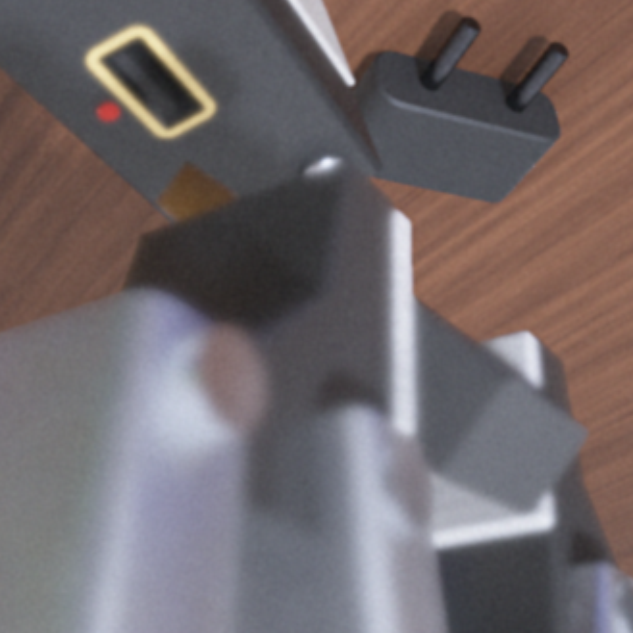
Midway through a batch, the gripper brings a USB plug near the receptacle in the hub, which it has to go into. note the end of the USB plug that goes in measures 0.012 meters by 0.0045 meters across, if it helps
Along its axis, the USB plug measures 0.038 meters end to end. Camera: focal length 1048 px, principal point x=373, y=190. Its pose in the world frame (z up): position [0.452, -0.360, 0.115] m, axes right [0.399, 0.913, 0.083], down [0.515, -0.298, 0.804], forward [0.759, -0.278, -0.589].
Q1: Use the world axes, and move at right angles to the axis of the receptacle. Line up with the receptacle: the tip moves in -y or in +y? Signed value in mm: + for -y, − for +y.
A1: 2
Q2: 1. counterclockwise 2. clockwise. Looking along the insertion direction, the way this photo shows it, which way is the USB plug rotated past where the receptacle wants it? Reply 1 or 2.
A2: 1
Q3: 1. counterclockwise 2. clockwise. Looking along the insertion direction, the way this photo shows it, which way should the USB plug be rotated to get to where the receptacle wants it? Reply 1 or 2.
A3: 2
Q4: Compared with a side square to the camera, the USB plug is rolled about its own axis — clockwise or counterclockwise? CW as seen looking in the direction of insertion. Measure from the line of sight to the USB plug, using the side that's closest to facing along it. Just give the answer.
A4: Counterclockwise
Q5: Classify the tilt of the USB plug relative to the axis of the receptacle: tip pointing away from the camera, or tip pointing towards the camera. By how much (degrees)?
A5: Away, 11°
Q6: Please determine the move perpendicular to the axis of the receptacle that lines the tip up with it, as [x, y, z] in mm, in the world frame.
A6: [-1.6, -2.2, 0.5]
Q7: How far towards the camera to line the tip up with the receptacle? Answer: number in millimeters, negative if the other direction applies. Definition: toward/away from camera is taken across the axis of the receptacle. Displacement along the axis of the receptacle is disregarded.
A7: 1
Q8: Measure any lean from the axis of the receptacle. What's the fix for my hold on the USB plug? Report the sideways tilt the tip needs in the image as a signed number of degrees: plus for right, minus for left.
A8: 26°
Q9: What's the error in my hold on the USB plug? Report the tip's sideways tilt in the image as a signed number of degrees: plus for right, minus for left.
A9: -26°
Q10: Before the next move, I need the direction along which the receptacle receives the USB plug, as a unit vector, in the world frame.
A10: [0.00, -0.21, -0.98]
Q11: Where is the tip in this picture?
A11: x=211, y=207
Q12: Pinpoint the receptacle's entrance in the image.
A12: x=153, y=85
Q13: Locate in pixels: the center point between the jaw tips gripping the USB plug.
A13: x=373, y=306
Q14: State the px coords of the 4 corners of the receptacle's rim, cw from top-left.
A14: x=93, y=58, x=139, y=32, x=208, y=109, x=166, y=132
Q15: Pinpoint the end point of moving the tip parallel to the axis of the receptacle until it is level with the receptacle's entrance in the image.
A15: x=181, y=83
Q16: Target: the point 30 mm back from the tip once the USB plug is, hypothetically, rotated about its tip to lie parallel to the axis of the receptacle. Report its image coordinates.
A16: x=283, y=511
